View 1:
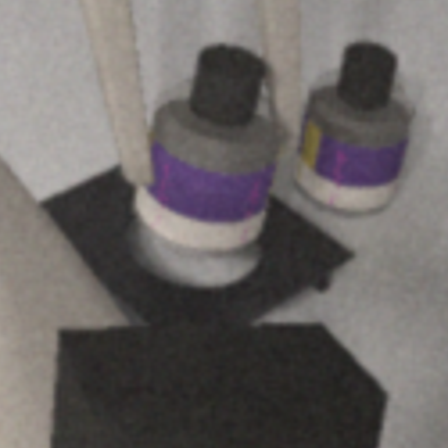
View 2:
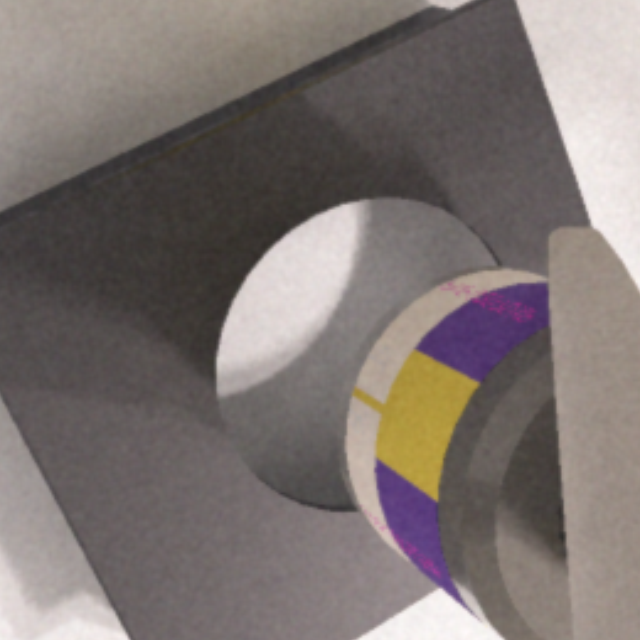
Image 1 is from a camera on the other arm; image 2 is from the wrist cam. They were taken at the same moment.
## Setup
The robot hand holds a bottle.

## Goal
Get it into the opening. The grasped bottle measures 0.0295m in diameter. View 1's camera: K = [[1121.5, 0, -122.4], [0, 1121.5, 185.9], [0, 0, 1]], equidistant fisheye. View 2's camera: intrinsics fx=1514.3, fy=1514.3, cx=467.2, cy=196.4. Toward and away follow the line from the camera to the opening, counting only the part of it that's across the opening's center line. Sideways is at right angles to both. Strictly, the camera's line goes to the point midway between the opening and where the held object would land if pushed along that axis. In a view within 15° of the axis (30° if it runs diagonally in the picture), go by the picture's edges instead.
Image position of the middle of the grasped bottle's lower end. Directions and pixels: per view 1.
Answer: [195, 224]
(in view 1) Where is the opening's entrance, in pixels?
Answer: [194, 238]
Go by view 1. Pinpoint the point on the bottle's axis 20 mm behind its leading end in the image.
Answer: [212, 152]
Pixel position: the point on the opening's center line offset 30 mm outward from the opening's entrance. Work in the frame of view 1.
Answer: [208, 137]
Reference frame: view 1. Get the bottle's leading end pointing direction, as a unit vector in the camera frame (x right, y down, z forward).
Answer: [-0.02, 0.80, 0.60]
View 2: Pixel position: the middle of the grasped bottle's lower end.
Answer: [471, 411]
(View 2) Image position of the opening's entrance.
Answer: [374, 357]
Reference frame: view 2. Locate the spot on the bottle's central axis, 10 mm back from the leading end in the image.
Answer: [517, 437]
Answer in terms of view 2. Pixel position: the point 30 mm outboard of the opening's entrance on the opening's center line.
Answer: [511, 463]
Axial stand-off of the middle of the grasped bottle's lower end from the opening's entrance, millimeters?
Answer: 10.2 mm
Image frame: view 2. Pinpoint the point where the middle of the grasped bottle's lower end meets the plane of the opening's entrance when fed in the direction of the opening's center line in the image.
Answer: [427, 379]
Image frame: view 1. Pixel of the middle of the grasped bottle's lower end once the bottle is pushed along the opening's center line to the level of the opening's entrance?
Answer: [190, 257]
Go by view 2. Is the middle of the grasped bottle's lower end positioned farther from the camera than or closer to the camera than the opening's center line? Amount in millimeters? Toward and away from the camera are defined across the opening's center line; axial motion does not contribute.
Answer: 6.5 mm farther
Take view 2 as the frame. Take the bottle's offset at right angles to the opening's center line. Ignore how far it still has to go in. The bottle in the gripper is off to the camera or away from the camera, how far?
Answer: Away from the camera, 6.5 mm.
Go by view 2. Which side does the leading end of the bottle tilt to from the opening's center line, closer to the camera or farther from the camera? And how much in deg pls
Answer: 4.2° farther
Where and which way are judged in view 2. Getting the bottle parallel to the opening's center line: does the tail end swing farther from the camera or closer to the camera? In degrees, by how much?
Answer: 4.2° farther
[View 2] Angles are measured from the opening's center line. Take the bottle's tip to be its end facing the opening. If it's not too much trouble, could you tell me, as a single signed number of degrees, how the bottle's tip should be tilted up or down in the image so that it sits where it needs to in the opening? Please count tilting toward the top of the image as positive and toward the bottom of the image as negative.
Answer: +3.4°
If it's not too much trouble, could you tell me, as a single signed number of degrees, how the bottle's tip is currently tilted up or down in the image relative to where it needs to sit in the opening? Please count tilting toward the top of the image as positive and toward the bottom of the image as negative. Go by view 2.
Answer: -3.4°
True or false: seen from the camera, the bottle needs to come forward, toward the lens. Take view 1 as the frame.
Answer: False
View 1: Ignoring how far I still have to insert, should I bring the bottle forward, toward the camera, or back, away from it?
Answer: I should bring it back.
